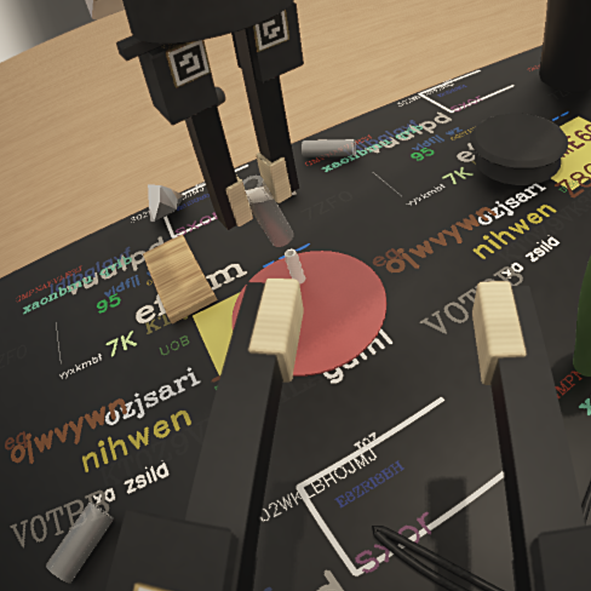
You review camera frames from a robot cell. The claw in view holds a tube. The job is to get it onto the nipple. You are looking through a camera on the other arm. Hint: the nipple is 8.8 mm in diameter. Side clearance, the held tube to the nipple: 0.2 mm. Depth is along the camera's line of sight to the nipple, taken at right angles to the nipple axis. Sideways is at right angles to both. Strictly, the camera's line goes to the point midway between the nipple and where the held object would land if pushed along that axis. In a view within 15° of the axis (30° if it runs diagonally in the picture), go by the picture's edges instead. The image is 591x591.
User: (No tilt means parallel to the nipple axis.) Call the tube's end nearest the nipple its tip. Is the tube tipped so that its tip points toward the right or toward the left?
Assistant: Its tip points toward the right.

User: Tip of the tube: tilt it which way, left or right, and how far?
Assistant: 10° to the left

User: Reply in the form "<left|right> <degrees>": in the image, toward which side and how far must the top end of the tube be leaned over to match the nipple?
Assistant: right 10

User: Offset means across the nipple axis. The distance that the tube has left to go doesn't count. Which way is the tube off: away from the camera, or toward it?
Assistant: away

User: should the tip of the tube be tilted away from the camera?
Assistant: no

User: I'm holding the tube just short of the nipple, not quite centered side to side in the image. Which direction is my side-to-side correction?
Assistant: Rightward.

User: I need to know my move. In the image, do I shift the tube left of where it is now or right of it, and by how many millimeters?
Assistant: Right of it, 1.5 mm
